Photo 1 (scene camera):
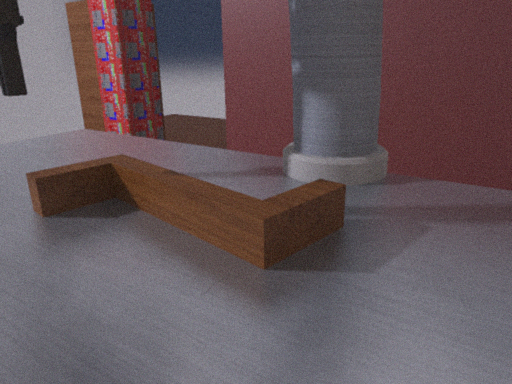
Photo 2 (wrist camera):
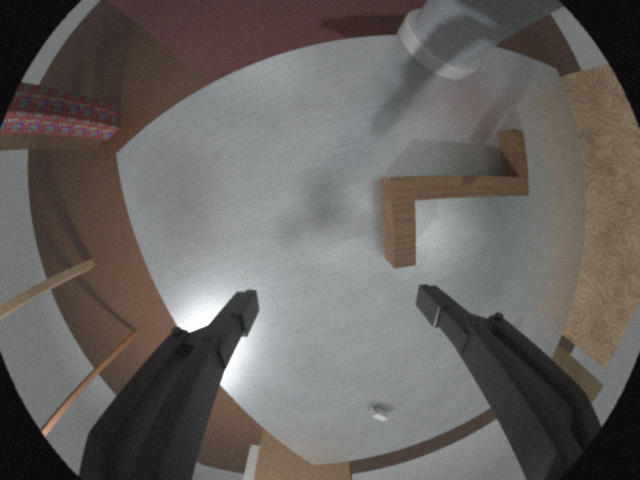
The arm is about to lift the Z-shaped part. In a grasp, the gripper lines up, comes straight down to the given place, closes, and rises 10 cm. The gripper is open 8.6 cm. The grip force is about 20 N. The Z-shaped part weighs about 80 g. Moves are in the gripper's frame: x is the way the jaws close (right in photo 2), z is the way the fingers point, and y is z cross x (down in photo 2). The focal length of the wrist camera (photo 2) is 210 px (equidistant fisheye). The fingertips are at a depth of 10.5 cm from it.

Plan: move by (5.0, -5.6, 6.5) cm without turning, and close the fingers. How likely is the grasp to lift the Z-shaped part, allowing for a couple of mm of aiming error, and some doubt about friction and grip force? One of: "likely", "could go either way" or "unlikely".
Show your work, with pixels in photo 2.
Open fingertips: (341, 189) and (440, 192)
Their height above the table: 1.2 cm
Way in: a finger hits the Z-shaped part at (454, 186).
Answer: unlikely

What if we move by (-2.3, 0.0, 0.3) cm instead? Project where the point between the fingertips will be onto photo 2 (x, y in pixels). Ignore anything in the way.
(295, 298)

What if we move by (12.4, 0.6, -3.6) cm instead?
(541, 311)

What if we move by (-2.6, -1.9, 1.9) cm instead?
(291, 255)

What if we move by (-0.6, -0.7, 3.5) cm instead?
(326, 264)
